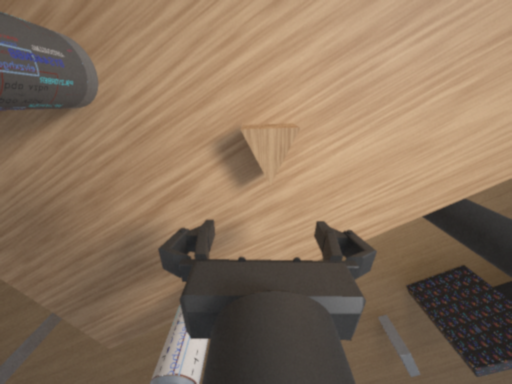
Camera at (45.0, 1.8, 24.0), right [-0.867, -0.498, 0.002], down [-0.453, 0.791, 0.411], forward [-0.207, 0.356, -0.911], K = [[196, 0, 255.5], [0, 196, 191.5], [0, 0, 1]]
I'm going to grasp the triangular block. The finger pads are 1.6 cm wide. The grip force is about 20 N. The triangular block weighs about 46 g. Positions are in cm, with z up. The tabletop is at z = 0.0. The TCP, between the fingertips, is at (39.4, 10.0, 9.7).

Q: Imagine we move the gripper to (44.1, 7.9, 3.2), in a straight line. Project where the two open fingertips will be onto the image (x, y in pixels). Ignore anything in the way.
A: (195, 161) and (275, 162)

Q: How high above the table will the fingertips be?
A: 3.2 cm

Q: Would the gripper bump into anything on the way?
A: Yes.
